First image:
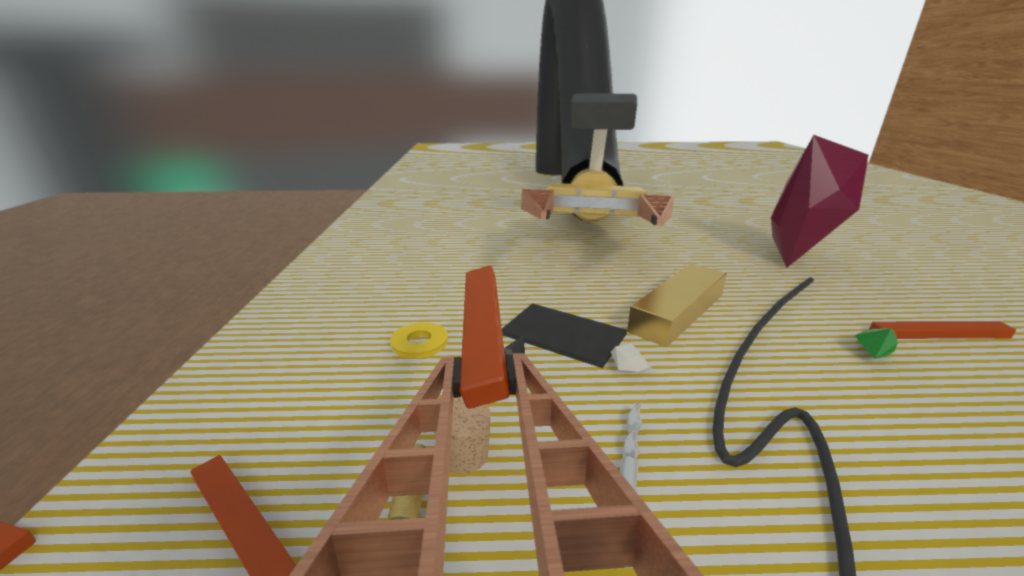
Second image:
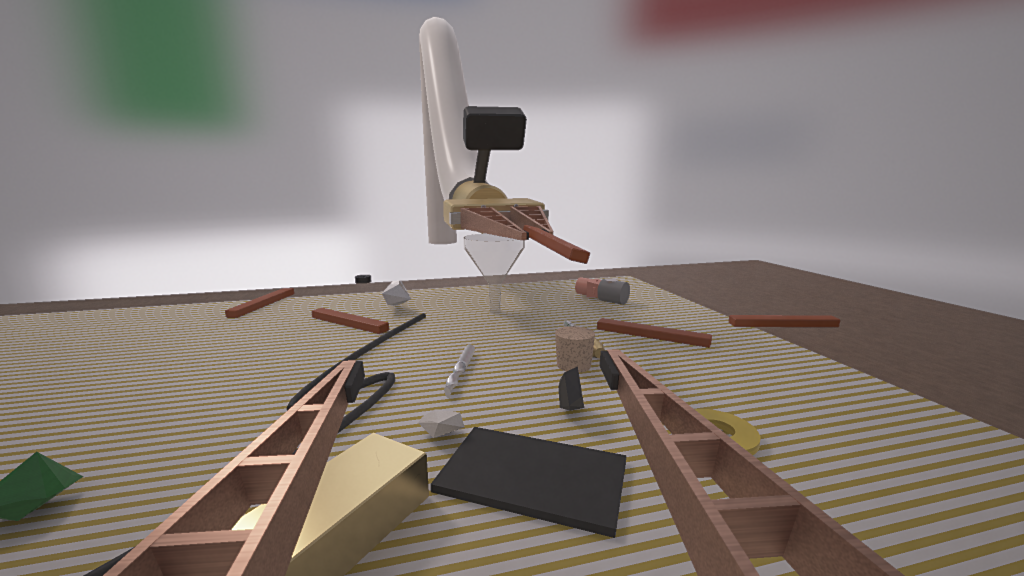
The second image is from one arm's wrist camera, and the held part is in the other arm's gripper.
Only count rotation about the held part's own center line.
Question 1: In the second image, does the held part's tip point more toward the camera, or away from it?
Toward
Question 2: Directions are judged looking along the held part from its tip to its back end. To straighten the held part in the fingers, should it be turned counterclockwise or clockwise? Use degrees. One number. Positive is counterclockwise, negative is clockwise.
15
